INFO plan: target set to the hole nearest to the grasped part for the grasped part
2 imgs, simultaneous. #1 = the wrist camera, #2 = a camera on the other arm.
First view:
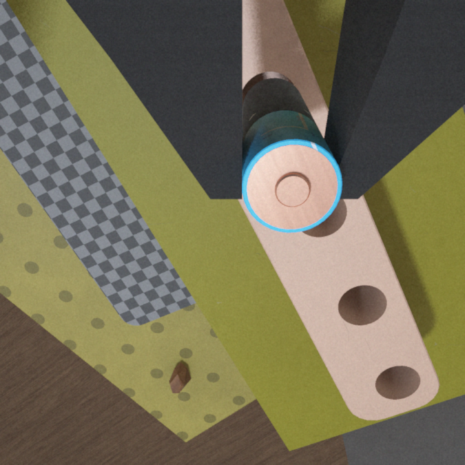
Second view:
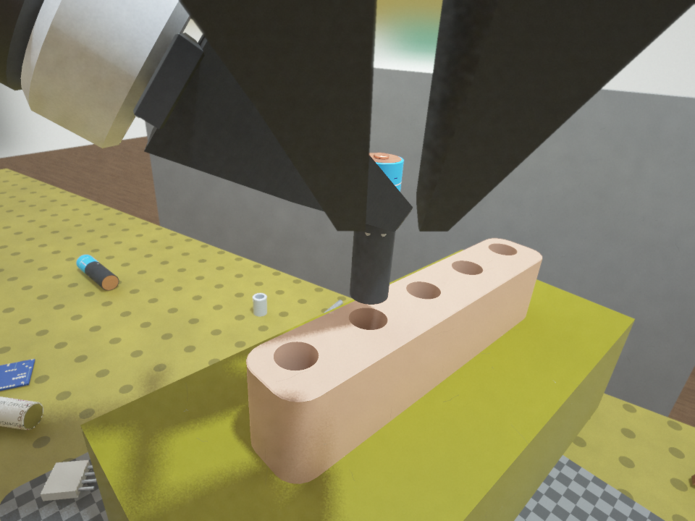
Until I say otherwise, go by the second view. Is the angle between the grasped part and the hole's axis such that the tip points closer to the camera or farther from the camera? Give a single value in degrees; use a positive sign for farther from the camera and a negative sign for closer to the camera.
0

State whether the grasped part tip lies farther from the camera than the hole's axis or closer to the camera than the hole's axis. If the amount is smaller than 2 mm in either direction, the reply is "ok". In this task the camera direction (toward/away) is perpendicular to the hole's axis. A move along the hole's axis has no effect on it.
ok

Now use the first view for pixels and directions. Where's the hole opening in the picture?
(269, 102)

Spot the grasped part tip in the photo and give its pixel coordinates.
(273, 109)

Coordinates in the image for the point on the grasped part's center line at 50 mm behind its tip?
(285, 162)

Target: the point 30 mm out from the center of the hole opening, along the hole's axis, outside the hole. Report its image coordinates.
(274, 125)

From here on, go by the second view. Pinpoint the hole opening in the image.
(368, 318)

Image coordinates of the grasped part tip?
(368, 294)

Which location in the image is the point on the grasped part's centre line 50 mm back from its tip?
(378, 193)

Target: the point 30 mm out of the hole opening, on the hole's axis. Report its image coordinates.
(373, 263)

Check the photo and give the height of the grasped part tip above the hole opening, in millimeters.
13 mm

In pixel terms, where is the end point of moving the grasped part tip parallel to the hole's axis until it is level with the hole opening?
(366, 318)

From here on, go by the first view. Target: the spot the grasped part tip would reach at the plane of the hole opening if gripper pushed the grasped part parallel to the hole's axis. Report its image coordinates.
(270, 100)

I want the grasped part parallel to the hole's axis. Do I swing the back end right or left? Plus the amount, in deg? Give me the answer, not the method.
0 deg
